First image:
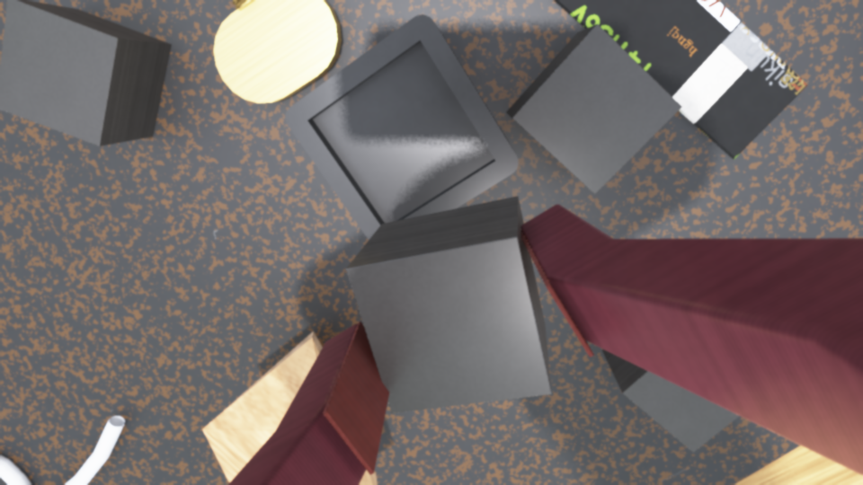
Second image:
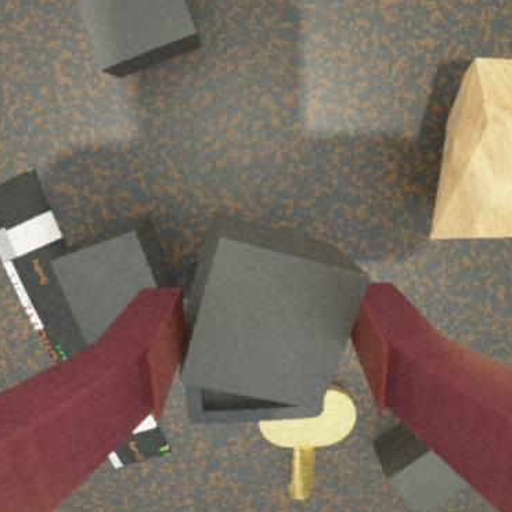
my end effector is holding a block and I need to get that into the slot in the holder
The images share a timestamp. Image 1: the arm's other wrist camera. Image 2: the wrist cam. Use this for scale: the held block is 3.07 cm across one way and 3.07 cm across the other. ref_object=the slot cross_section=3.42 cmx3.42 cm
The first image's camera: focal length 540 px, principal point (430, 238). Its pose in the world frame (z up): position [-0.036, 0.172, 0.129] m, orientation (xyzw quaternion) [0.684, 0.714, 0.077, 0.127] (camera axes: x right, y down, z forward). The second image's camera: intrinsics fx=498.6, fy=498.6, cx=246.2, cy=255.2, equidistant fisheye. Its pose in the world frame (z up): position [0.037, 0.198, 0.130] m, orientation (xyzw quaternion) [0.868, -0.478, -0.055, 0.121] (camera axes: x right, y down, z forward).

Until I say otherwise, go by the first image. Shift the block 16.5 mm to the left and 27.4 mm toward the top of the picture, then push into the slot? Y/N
No. Tilt the block's tail end 5 degrees to the right and 3 degrees toward the top of the picture, pivoting on its leading end. Roll it 19 degrees anticlockwise, as seen from its tail end. Then make that move, and slide it straight in.
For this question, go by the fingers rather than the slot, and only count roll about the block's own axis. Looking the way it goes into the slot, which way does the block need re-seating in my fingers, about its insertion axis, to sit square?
Counterclockwise
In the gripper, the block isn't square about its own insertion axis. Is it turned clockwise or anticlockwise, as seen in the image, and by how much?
clockwise, 19°
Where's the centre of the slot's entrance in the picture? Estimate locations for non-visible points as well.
(401, 140)
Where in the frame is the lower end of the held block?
(464, 274)
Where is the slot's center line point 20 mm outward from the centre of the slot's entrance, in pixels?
(389, 150)
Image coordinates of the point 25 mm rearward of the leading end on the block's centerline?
(450, 326)
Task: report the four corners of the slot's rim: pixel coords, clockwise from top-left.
(307, 120), (420, 40), (495, 160), (384, 231)
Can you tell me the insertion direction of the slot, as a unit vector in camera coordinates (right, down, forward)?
[0.08, -0.28, 0.96]
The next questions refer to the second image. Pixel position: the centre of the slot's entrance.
(253, 362)
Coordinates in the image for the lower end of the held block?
(256, 286)
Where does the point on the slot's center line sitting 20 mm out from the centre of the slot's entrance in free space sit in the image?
(256, 396)
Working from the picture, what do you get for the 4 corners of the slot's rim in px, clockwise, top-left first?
(193, 314), (309, 308), (308, 405), (203, 411)
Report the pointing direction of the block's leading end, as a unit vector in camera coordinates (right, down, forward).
[-0.11, -0.26, 0.96]
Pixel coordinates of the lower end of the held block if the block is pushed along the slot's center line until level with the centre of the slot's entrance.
(253, 262)
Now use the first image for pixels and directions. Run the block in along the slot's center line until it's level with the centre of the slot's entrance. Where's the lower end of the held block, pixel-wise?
(465, 246)
